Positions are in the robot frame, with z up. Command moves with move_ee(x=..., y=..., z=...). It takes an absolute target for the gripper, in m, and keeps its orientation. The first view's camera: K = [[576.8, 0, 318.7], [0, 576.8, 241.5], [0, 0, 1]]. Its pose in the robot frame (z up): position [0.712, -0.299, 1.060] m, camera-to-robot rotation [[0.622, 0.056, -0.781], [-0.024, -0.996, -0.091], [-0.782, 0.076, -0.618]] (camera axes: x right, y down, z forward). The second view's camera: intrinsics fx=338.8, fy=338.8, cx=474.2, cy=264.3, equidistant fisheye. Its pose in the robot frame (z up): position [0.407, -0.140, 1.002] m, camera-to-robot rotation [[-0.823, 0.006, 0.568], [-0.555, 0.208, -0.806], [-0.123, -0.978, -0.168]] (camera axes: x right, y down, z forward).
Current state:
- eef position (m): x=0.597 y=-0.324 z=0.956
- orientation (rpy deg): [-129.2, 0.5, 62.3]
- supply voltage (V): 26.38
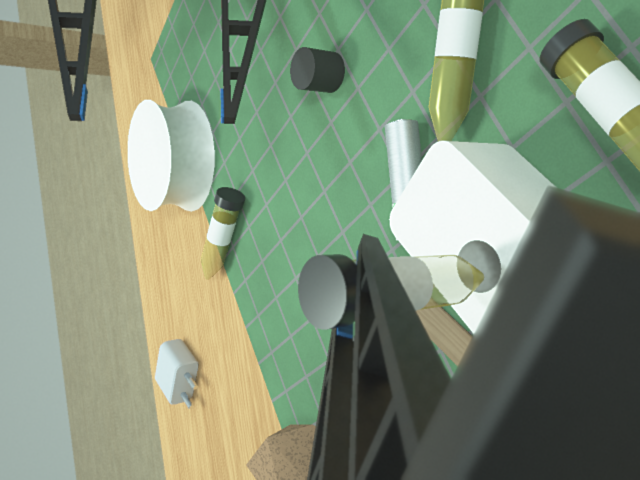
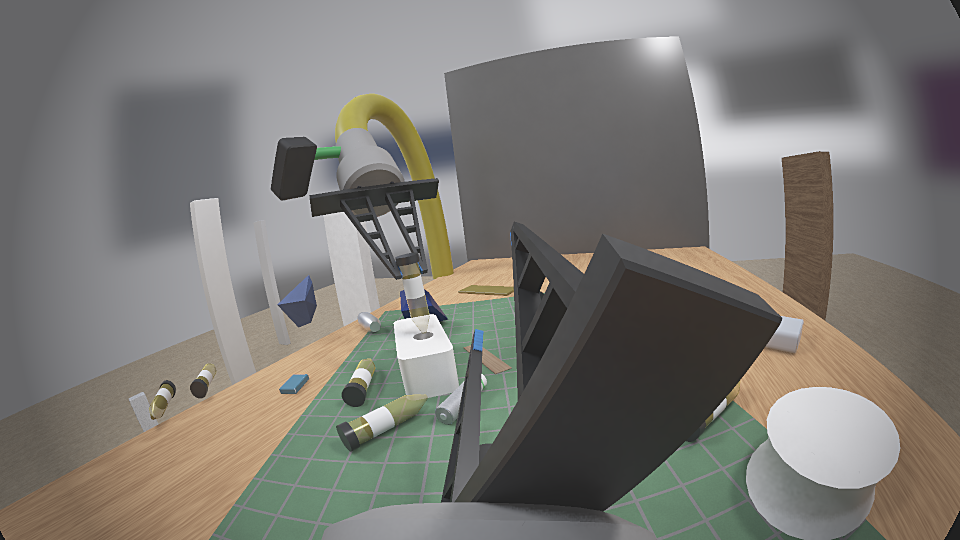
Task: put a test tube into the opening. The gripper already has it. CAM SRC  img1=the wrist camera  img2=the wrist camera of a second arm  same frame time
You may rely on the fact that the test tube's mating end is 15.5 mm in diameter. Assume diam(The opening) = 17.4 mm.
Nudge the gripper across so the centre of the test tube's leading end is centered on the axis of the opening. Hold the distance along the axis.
move_ee(x=0.596, y=-0.321, z=0.956)
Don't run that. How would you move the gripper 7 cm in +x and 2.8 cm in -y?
move_ee(x=0.667, y=-0.352, z=0.956)
